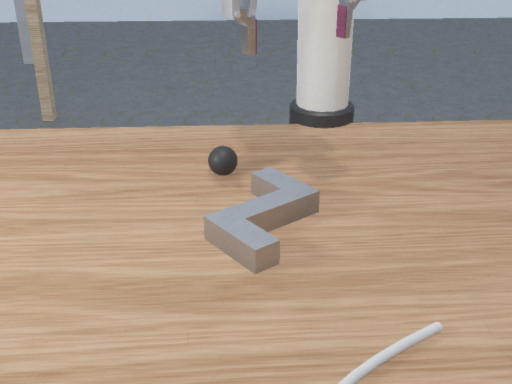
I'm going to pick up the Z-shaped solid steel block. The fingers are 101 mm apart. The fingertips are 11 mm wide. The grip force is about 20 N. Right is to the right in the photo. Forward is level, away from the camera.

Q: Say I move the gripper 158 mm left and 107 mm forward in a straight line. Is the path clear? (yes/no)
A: yes
